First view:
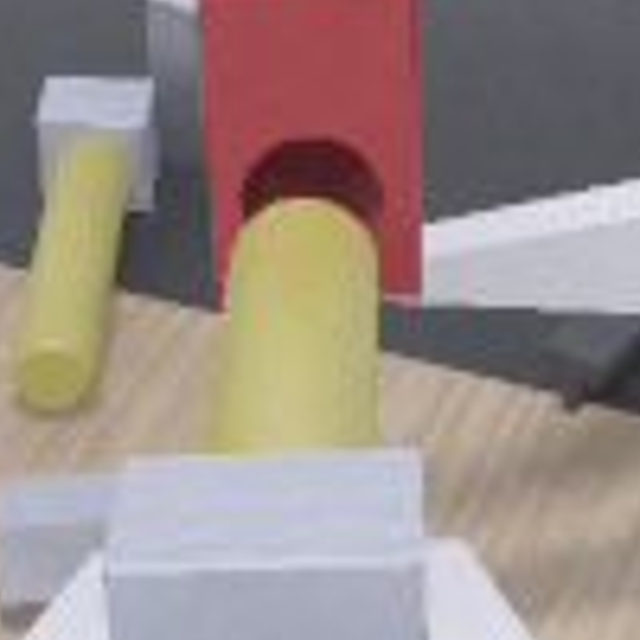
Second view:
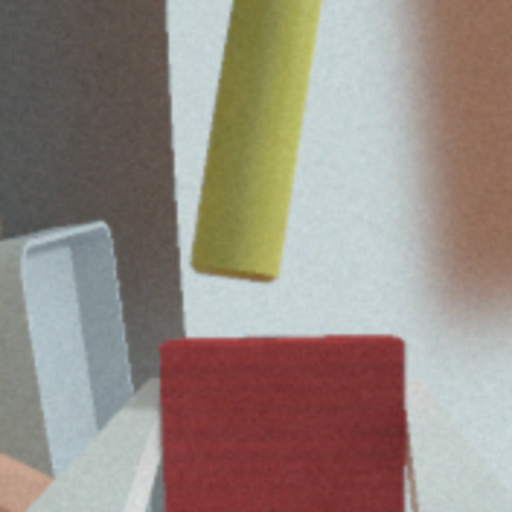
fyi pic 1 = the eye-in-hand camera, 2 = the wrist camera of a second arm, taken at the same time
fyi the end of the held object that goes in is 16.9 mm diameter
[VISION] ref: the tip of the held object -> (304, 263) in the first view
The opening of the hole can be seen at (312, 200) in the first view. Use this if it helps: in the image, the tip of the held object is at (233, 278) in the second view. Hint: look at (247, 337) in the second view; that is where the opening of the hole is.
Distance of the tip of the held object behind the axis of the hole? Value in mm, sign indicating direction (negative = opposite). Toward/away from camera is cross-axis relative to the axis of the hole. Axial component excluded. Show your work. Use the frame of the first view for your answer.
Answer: The first view: tip at (304, 263), hole at (312, 200)
The second view: tip at (233, 278), hole at (247, 337)
Let g be the gap along the axis, d the offset away from the first view's camera, and s the offset to the right in the first view
s ≈ -0.6 mm
In the first view it looks 7.4 mm out along the axis: 0.46 g + 0.89 d = 7.4
In the second view it looks 11.1 mm out along the axis: 1.0 g - 0.02 s = 11.1
Solving: g = 11.1 mm, d = 2.6 mm
=> 2.6
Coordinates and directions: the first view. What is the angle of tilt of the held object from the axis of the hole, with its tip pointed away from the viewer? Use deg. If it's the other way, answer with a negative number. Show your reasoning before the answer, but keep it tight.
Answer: Tip at (304, 263)
50 mm back along its center line: (290, 442)
If it were straight, that would be at (293, 514)
The difference has a component of 68.0 px toward the viewer
At about 8.48 px/mm, that's 68.0 / 8.48 = 8.0 mm
Its back end leans asin(8.0 / 50) = 9° that way, so its tip points away from the viewer
=> 9
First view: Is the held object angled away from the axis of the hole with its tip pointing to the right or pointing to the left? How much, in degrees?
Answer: 1° right
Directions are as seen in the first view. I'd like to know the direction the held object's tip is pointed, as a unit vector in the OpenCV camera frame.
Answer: [-0.01, -0.50, 0.87]
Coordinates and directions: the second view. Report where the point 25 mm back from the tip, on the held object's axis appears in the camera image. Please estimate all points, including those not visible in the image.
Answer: (253, 146)
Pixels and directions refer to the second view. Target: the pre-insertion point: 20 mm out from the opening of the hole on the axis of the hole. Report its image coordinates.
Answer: (245, 230)
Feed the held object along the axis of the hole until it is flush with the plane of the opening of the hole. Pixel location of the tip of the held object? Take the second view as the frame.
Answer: (234, 338)
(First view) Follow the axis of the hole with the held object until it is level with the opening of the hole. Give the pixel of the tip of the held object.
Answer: (306, 218)
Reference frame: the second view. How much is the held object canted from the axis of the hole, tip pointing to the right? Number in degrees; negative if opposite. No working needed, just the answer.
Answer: -9
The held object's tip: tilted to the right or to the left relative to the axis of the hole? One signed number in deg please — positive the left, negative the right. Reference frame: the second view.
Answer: 9
